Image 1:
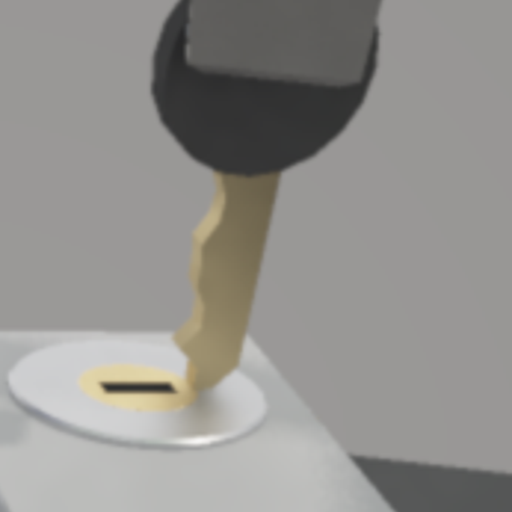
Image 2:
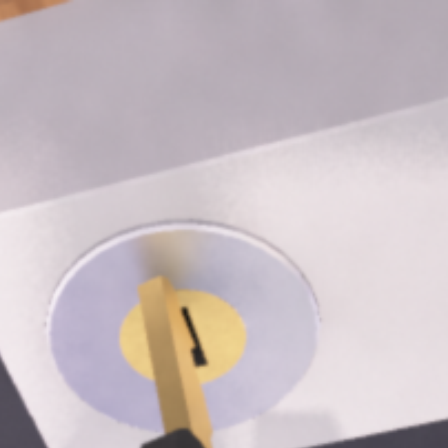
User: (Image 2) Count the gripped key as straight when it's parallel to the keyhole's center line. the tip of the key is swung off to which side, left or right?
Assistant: left
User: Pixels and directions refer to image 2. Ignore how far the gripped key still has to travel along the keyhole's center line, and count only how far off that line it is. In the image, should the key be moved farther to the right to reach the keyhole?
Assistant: Yes
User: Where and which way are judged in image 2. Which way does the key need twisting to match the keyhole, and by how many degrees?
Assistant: Clockwise, 7.4°
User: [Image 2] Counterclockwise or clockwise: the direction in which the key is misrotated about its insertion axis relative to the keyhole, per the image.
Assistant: counterclockwise
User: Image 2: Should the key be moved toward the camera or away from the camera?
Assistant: away from the camera
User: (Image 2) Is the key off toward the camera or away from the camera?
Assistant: toward the camera
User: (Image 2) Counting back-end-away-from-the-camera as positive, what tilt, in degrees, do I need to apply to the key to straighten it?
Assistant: 2.8 degrees
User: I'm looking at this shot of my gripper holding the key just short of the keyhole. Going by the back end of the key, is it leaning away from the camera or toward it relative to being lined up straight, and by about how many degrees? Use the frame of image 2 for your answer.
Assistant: Toward the camera, 2.8°
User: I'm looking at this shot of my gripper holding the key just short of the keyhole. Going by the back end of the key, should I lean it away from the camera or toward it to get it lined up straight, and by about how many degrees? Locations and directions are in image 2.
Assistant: Away from the camera, 2.8°
